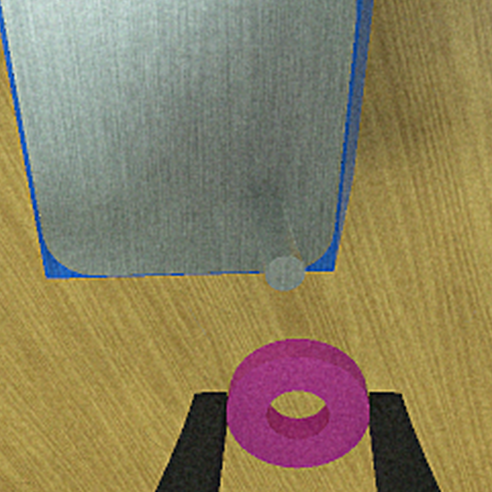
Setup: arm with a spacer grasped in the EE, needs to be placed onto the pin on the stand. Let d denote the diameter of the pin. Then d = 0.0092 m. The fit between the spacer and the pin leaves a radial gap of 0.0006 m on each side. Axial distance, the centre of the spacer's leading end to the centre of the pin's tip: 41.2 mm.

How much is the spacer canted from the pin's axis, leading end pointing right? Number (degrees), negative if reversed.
8.4
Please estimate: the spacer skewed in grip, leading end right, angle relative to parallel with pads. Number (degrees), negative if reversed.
0.0
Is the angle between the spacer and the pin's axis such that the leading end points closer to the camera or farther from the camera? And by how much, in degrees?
4.5° farther
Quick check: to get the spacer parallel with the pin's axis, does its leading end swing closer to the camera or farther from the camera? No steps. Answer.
Closer
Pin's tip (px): (285, 273)
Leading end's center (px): (298, 394)
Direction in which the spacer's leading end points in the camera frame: [0.00, -0.53, 0.85]
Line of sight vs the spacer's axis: 38.4°
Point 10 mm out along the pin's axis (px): (292, 297)
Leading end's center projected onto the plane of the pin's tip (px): (268, 275)
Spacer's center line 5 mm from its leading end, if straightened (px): (302, 414)
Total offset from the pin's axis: 3.8 mm
